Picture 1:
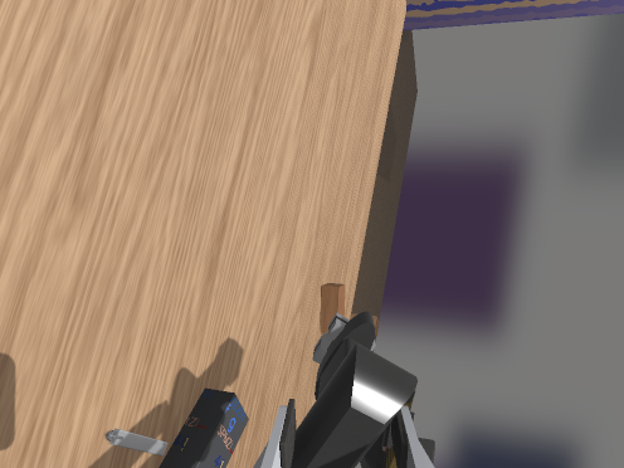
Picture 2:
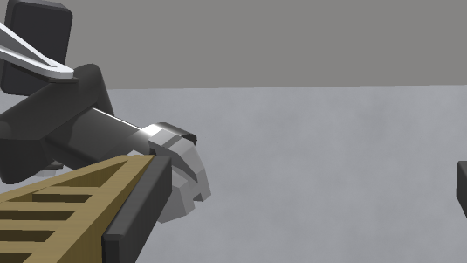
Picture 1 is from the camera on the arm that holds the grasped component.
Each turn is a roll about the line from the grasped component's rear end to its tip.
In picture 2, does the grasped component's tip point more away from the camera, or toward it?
toward

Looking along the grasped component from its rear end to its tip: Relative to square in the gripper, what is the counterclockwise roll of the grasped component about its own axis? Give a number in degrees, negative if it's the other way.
-31

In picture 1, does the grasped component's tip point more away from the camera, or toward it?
away

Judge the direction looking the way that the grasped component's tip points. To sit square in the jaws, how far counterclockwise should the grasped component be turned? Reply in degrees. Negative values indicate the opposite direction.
31
